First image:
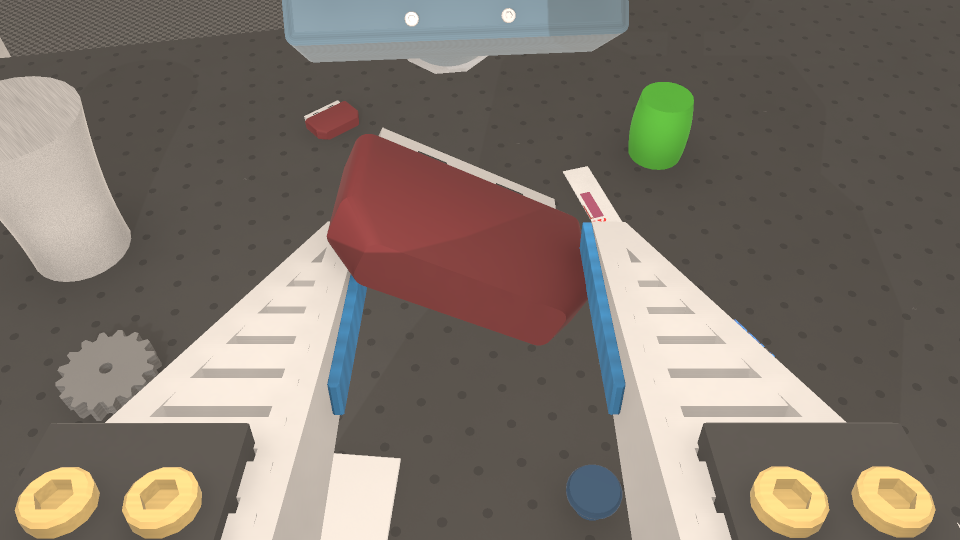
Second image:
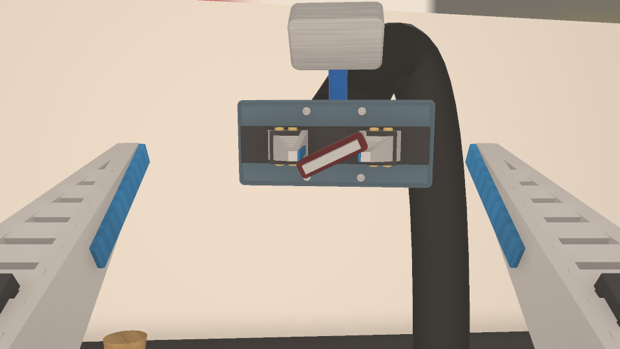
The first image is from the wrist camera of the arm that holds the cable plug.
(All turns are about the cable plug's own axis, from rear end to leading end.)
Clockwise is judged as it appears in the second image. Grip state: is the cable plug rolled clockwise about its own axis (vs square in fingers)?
No
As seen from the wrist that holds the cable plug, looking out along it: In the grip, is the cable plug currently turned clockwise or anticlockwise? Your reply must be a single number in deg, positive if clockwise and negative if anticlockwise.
25.9
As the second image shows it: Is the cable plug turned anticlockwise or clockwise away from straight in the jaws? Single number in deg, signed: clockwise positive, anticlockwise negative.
-25.9
